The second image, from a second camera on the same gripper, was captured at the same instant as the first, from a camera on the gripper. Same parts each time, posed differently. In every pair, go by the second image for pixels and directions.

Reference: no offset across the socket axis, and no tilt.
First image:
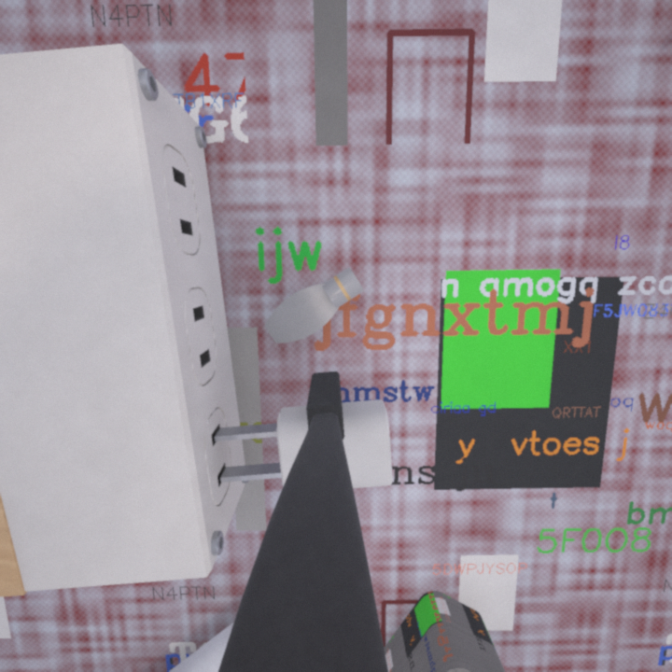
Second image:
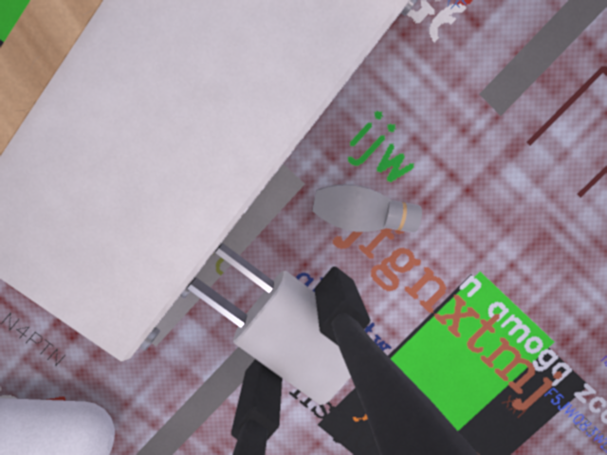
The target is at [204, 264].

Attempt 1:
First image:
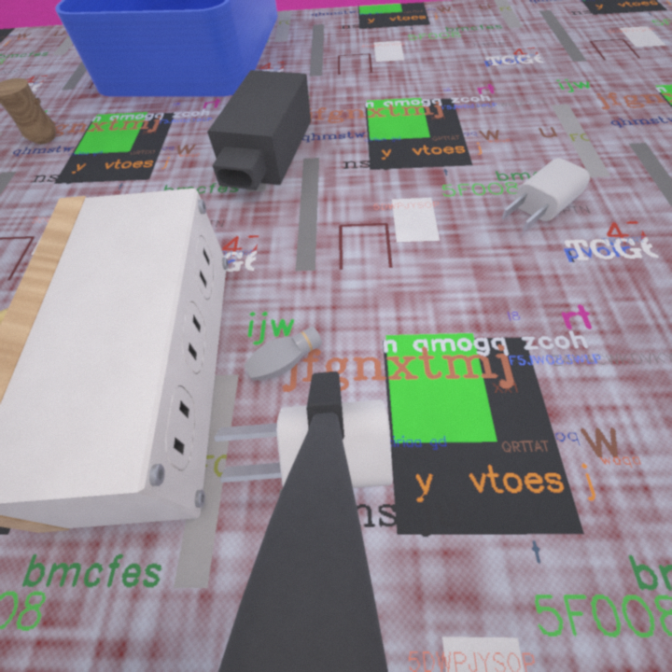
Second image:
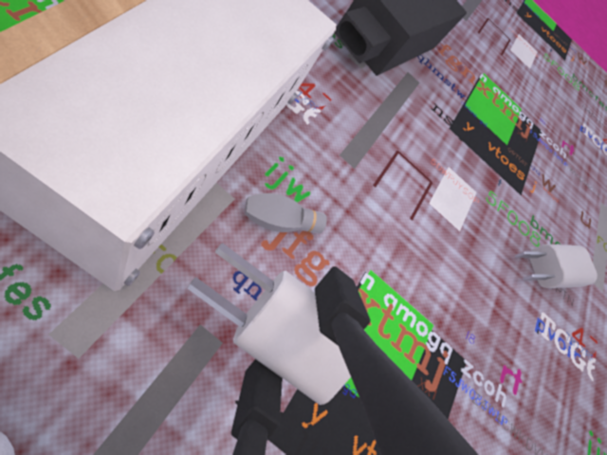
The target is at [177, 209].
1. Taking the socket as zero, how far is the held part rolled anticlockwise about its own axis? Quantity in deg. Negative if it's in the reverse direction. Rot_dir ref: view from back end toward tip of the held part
42.4
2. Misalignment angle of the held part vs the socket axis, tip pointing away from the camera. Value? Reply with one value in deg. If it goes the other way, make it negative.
0.0
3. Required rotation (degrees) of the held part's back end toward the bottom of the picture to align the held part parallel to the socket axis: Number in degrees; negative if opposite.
0.0
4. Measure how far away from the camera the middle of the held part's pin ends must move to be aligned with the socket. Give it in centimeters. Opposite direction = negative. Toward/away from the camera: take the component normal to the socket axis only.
1.5
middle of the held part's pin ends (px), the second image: [204, 264]

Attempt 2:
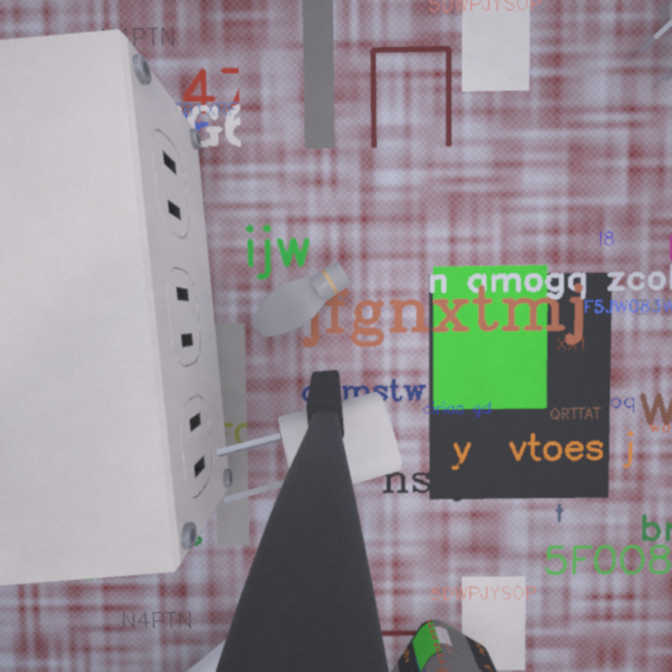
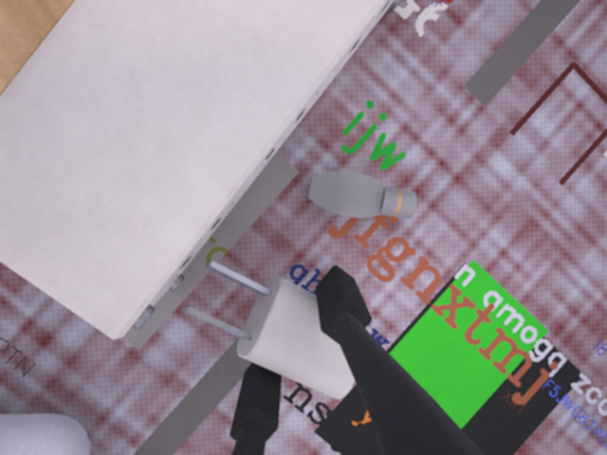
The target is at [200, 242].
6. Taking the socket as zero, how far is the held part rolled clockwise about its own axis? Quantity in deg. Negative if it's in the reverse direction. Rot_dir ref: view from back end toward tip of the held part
22.5
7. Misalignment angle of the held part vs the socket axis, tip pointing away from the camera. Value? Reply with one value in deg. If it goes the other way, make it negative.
-8.7
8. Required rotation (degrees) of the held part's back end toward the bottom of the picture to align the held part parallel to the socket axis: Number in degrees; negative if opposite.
9.7
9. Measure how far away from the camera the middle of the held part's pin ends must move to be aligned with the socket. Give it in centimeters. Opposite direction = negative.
-0.2
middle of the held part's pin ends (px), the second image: [196, 285]

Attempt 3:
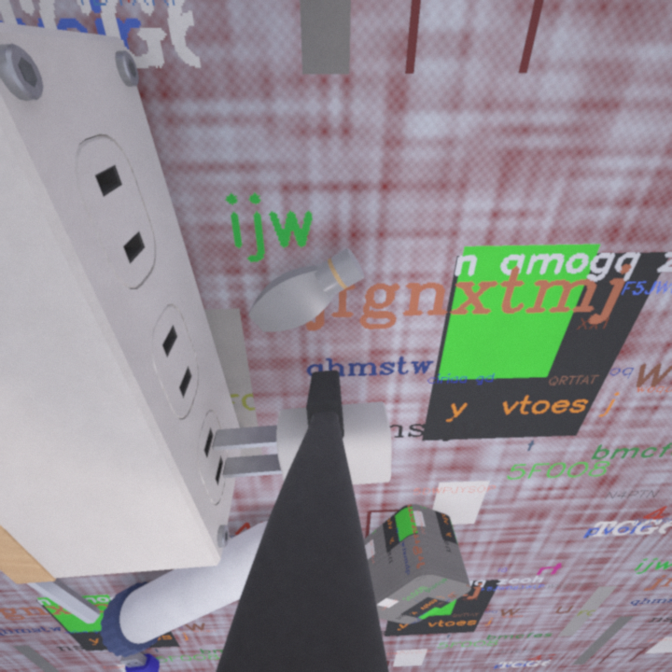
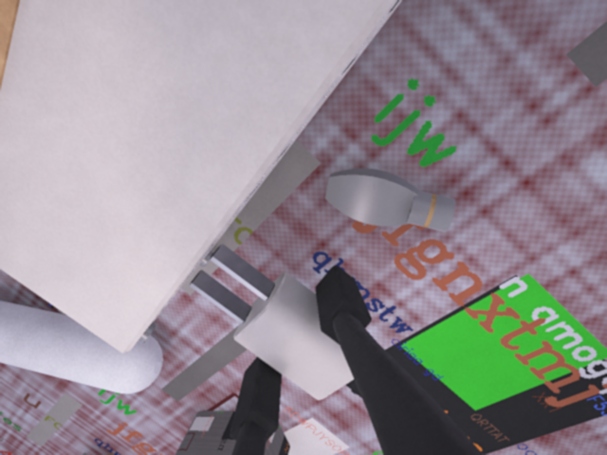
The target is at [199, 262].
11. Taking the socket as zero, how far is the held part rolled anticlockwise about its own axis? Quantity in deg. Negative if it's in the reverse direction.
0.0
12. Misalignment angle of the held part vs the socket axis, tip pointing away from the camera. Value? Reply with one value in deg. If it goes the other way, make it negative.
-0.2
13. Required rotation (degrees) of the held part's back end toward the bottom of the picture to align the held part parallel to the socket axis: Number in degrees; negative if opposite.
-0.2
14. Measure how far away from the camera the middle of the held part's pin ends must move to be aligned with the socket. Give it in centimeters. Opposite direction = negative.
0.0
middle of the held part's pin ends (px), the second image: [204, 264]

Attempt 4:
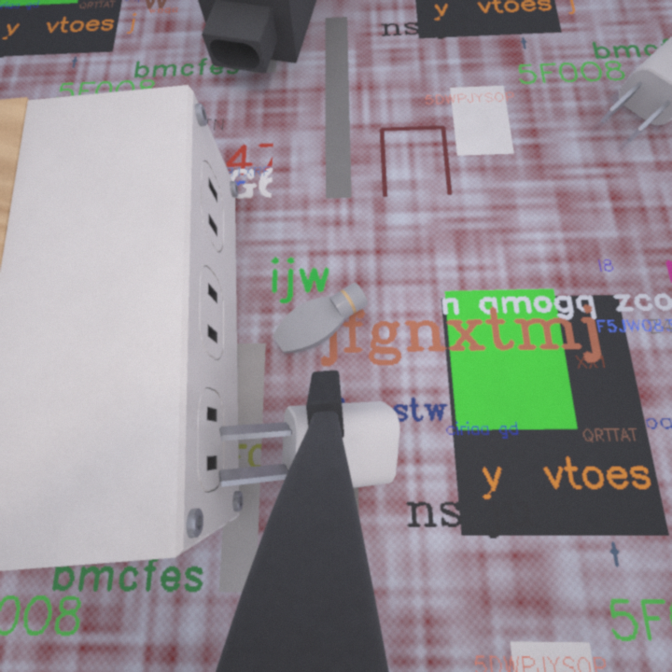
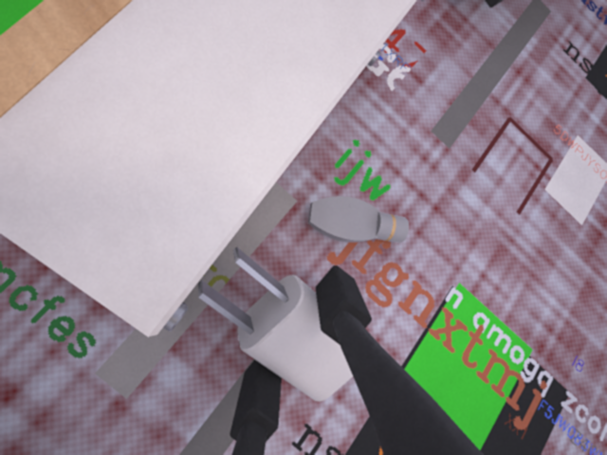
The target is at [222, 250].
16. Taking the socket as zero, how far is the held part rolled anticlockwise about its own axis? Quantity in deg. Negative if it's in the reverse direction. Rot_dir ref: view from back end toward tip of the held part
25.6
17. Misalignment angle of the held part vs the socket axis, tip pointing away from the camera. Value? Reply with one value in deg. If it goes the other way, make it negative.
-20.9
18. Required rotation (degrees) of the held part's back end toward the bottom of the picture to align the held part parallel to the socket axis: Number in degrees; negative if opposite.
-1.9
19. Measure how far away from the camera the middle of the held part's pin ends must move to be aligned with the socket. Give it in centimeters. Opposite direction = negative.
0.1
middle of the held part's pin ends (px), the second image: [217, 270]

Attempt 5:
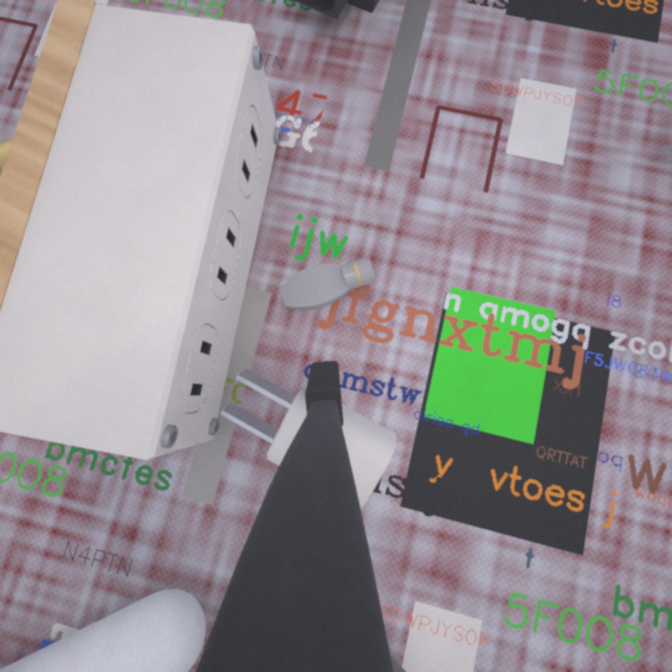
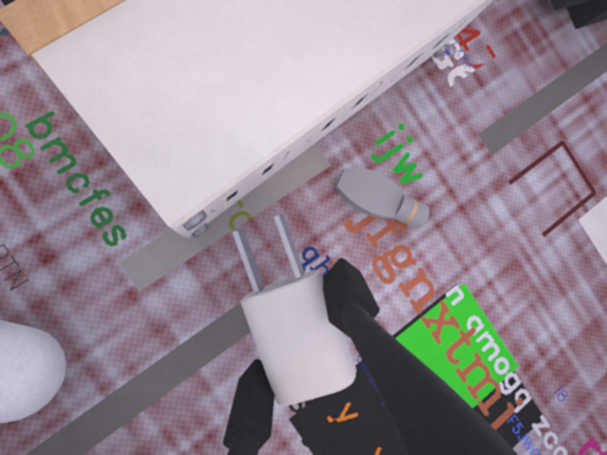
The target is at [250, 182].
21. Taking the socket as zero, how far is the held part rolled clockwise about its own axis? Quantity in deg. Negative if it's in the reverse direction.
-22.9
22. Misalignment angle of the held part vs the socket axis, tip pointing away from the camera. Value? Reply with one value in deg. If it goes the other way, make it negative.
3.4
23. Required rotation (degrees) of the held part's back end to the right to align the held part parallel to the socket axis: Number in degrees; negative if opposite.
18.0
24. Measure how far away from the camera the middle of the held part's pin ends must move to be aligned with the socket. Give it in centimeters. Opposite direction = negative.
-0.1
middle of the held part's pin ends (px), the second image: [257, 221]
